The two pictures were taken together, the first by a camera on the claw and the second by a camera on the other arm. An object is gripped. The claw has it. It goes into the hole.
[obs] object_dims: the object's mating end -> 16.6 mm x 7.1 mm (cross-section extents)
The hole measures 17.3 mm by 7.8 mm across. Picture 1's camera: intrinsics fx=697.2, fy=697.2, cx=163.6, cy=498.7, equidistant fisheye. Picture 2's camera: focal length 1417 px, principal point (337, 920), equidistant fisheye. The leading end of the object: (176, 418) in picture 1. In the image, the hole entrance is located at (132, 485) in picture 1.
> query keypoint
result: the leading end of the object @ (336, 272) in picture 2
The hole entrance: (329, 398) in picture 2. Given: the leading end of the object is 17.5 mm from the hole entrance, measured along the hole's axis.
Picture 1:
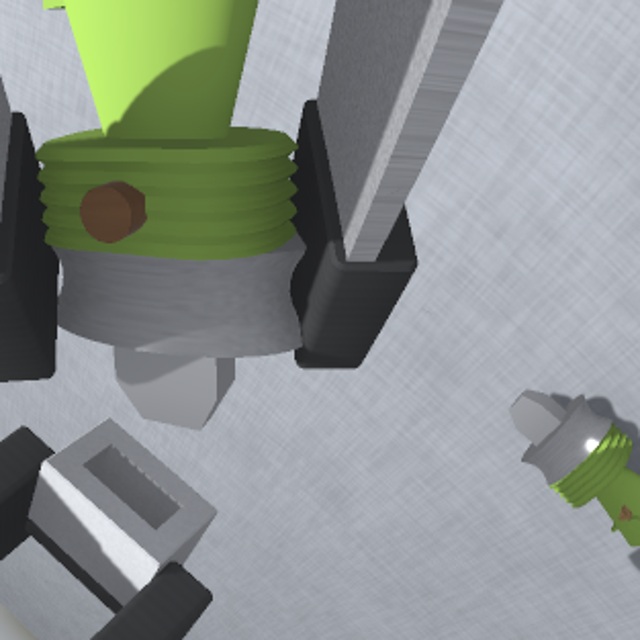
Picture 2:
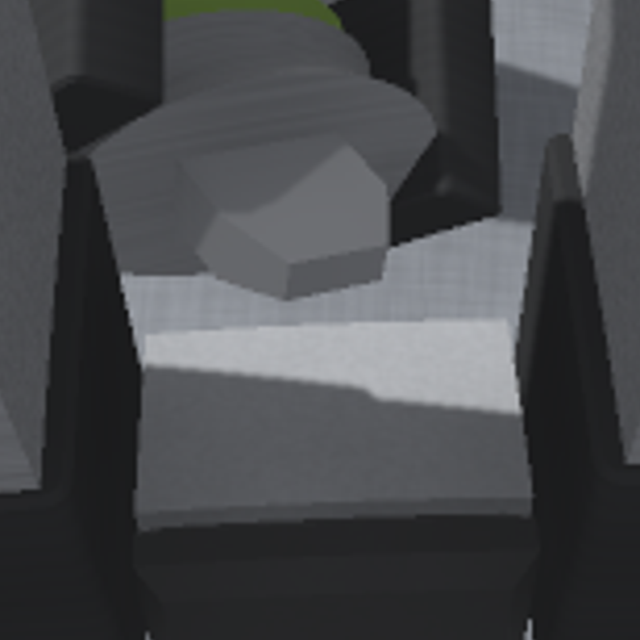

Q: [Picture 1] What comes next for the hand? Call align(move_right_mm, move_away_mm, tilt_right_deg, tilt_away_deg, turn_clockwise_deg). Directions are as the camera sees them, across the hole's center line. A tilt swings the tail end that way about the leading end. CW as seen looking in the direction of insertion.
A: align(-1.8, -1.7, 24, -11, 10)
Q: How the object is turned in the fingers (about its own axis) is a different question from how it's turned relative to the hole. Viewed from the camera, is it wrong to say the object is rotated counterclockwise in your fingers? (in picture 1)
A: Yes
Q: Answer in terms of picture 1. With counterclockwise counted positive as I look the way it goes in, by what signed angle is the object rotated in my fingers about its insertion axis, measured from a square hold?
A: -26.8°
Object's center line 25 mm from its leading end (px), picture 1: (170, 265)
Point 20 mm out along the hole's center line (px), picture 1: (167, 409)
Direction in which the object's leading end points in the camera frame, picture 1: [0.04, 0.80, 0.60]
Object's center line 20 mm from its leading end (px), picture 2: (240, 158)
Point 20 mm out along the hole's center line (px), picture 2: (322, 236)
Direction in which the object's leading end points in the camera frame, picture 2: [0.47, 0.81, -0.35]
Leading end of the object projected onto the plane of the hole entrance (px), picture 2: (344, 416)
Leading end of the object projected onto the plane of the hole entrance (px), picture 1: (145, 483)
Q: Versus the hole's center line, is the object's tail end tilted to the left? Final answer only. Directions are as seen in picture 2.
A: Yes
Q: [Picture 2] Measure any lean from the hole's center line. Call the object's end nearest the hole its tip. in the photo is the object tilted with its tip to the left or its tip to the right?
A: right
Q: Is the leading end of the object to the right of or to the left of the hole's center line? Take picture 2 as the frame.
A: Right
